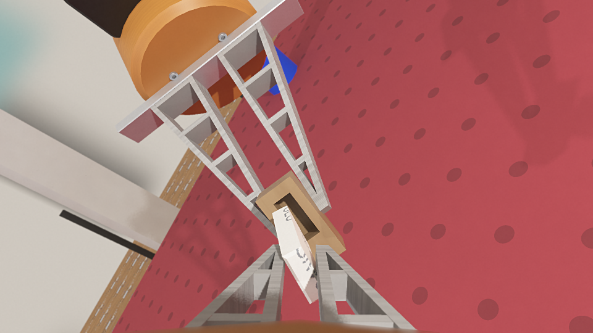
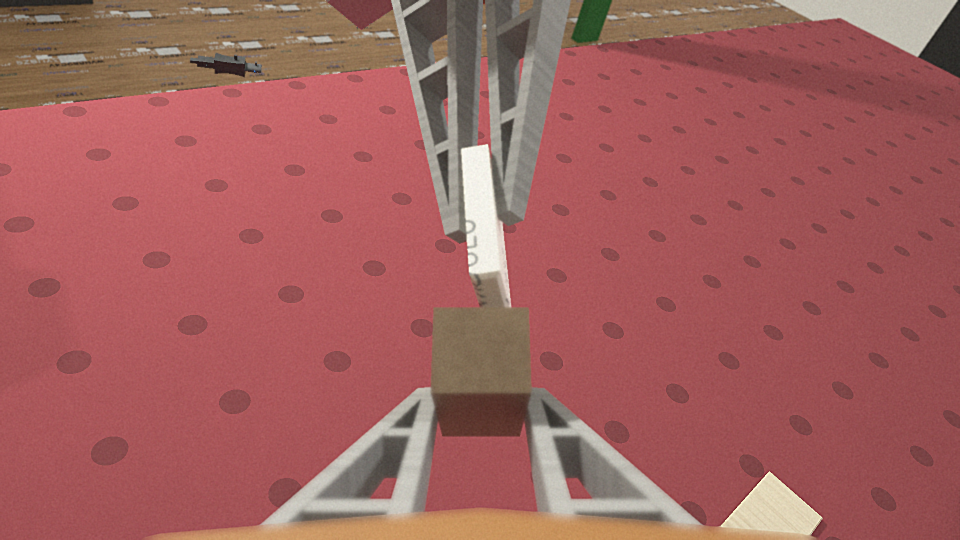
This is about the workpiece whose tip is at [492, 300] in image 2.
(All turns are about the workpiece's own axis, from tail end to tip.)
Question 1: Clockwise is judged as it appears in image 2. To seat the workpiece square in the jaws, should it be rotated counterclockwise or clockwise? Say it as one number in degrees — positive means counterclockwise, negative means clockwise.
27

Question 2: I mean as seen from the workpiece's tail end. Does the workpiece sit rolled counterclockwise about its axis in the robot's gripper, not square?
yes

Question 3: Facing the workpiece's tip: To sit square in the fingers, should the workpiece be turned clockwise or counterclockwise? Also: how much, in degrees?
27° counterclockwise

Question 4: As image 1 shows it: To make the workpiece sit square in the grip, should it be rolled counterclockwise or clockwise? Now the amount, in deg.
27° clockwise
